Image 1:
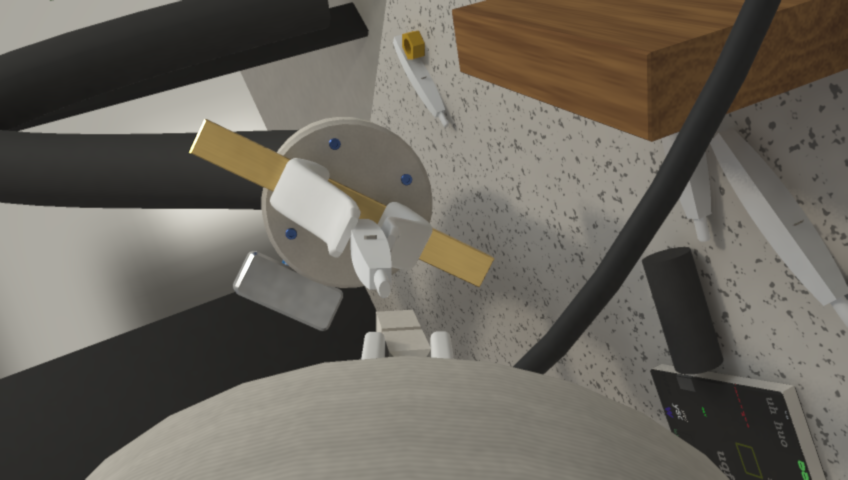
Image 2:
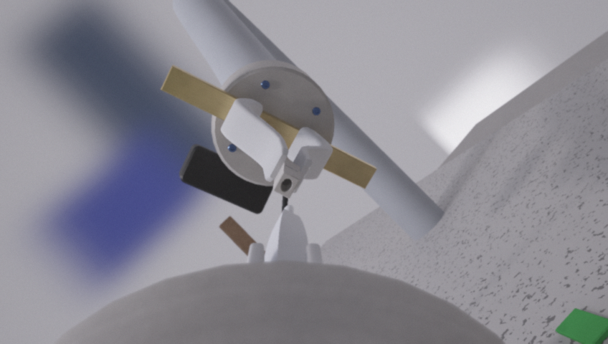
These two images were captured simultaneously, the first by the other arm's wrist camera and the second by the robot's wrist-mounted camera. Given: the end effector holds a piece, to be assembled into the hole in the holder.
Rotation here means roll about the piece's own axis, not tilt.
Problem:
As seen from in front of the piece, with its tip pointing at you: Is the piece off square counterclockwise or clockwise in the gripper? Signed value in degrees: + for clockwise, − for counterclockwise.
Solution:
-27
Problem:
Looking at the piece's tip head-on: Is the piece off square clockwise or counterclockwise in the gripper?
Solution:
counterclockwise
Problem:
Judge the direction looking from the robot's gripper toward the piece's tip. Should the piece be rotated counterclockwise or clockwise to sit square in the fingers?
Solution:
counterclockwise
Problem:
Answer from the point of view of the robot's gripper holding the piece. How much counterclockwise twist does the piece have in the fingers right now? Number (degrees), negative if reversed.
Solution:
-27
